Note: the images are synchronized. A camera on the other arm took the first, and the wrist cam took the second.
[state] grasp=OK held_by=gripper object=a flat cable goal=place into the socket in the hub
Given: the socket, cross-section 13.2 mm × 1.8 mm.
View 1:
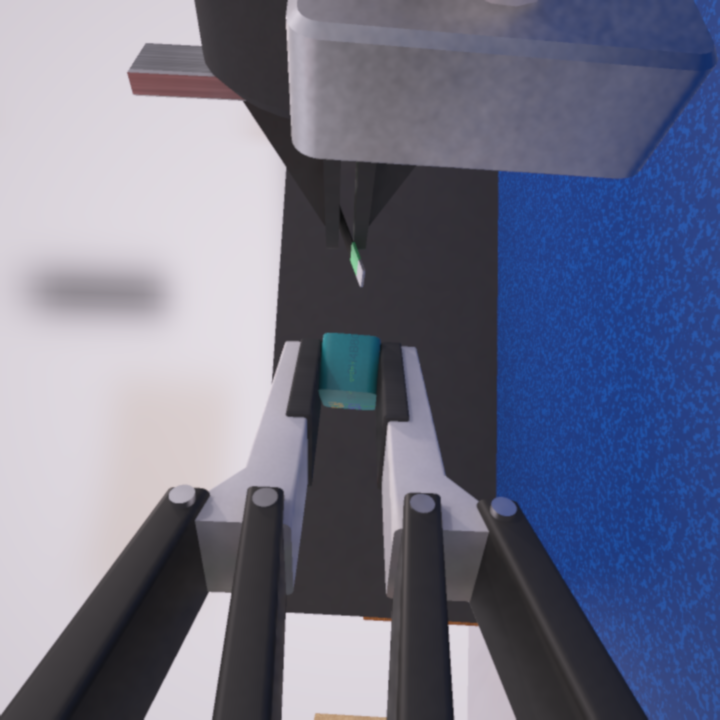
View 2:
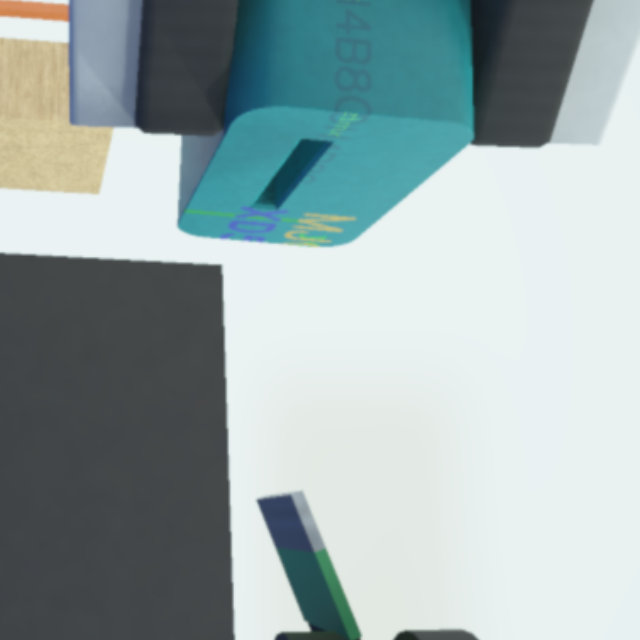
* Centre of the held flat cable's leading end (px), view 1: (362,279)
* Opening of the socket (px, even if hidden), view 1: (358,346)
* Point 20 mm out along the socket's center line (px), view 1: (364,284)
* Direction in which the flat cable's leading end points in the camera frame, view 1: [0.33, 0.91, -0.23]
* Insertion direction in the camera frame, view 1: [-0.08, 0.96, -0.26]
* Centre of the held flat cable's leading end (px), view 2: (276,495)
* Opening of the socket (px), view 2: (287,178)
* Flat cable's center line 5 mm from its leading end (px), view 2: (303,560)
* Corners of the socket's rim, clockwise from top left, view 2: (302,140), (328,142), (274,208), (253,207)
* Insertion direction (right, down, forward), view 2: [0.06, -0.98, 0.20]
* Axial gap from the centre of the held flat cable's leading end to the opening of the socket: 23.2 mm
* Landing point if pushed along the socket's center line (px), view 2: (283,195)
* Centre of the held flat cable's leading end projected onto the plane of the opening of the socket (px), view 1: (356,349)
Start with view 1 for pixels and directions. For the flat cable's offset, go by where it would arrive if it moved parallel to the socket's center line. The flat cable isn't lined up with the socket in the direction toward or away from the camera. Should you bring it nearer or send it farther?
Nearer
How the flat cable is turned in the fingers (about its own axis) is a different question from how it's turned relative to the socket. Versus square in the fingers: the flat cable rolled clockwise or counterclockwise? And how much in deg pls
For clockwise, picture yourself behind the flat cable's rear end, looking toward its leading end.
0°
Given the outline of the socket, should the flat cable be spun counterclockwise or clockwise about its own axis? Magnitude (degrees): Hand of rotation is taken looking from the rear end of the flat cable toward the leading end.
Clockwise, 4°
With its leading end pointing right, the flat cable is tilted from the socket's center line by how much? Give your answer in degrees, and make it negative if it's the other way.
24
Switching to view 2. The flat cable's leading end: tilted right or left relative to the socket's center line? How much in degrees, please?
Left, 23°
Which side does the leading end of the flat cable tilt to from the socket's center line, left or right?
Left
